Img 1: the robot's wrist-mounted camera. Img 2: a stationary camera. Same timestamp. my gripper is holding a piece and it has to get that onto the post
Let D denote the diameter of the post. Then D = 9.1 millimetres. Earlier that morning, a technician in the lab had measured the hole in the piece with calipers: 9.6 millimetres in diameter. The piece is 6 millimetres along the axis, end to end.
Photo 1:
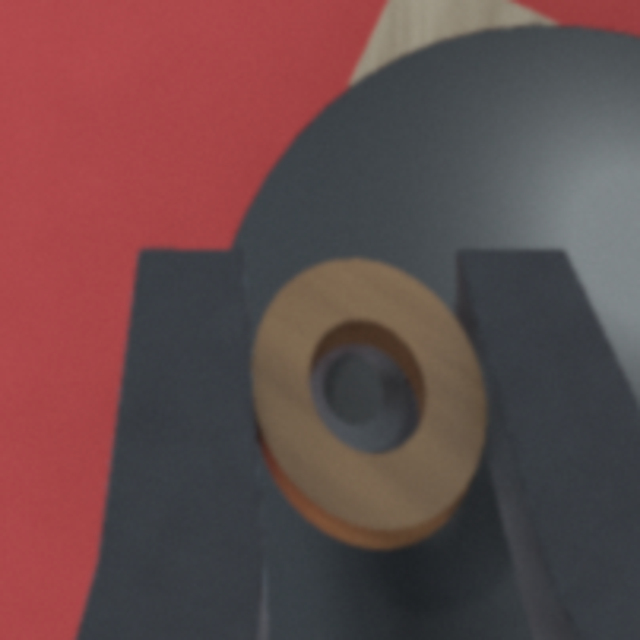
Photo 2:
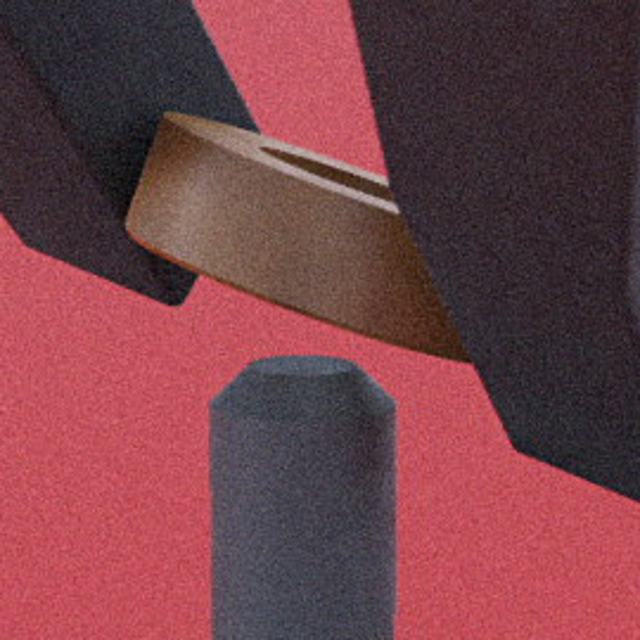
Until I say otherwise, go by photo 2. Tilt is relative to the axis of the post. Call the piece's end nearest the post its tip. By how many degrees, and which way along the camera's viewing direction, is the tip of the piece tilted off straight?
4° toward the camera

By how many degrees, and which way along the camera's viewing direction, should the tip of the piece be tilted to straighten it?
4° away from the camera

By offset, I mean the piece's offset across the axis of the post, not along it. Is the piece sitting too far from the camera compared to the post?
No

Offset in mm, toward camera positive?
2.0 mm
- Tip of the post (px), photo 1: [352, 389]
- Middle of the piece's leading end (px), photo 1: [362, 407]
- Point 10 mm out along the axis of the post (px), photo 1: [329, 379]
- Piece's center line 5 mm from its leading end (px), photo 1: [366, 387]
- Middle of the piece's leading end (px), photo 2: [312, 296]
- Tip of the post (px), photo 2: [302, 364]
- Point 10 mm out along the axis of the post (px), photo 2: [302, 159]
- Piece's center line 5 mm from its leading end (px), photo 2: [347, 198]
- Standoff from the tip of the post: 3.7 mm
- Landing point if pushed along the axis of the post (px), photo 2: [312, 372]
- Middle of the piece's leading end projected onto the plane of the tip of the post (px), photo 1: [370, 410]
